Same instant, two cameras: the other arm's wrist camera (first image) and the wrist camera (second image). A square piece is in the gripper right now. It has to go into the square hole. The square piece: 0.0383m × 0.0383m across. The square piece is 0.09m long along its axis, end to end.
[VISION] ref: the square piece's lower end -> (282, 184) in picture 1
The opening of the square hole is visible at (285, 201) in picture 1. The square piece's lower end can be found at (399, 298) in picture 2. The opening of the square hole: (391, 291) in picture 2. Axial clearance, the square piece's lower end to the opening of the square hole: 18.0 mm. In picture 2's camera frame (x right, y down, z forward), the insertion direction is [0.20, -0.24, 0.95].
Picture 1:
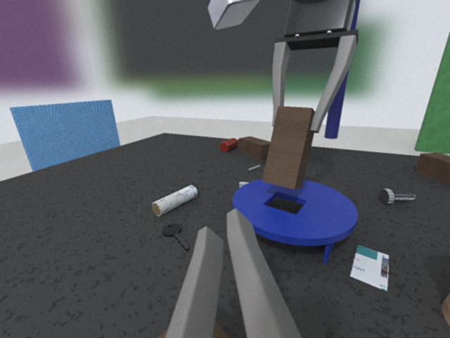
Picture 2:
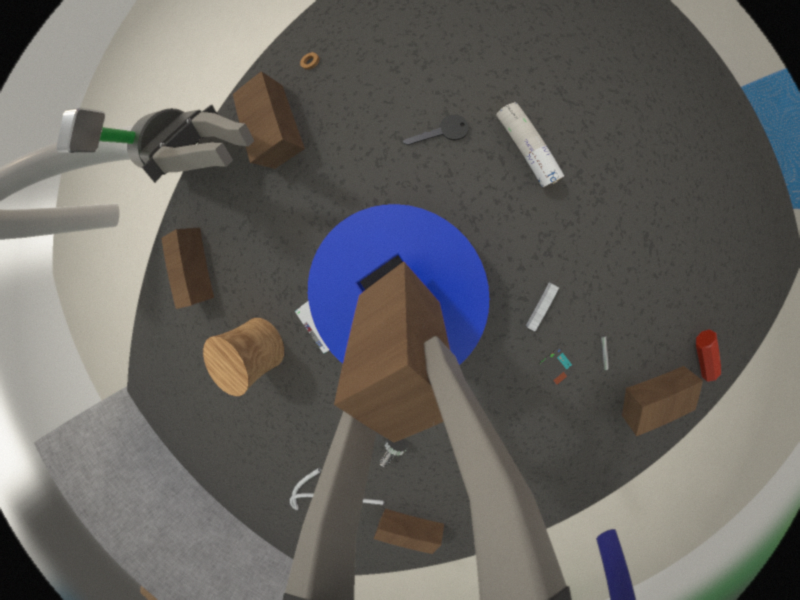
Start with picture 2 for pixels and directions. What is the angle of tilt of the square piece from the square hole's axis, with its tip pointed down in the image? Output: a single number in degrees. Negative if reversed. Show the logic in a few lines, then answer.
Tip at (399, 298)
50 mm back along its center line: (399, 348)
If it were straight, that would be at (379, 322)
The difference has a component of 26.9 px down in the image
At about 1.84 px/mm, that's 26.9 / 1.84 = 14.6 mm
Its rear end leans asin(14.6 / 50) = 17° that way, so its tip points up in the image
=> -17

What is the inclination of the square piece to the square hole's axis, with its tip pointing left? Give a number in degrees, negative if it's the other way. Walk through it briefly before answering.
Tip at (399, 298)
50 mm back along its center line: (399, 348)
If it were straight, that would be at (379, 322)
The difference has a component of 18.8 px right
At about 1.93 px/mm, that's 18.8 / 1.93 = 9.7 mm
Its rear end leans asin(9.7 / 50) = 11° that way, so its tip points left
=> 11

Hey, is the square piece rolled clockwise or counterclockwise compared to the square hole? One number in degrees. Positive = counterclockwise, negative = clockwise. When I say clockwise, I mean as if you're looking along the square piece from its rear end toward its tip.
3

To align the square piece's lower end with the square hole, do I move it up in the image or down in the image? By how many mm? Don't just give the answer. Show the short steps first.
Tip at (399, 298), square hole at (391, 291)
Gap along the axis ≈ 18.0 mm
Pushed straight in, it lands at (404, 293)
Its miss has a component of 1.0 px down in the image
Scale that way ≈ 1.34 px/mm
Offset = 1.0 / 1.34 = 0.7 mm
=> 0.7 mm up

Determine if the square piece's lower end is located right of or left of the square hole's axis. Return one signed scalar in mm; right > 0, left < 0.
10.1

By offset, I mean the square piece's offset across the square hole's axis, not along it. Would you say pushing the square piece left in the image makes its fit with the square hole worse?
No
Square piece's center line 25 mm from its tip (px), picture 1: (286, 164)
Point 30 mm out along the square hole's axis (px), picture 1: (287, 179)
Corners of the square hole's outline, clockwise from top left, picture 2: (355, 283), (397, 254), (428, 299), (385, 326)
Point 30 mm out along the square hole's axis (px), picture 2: (380, 301)
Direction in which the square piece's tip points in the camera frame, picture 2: [0.00, -0.52, 0.86]
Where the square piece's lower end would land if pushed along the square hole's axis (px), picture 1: (281, 197)
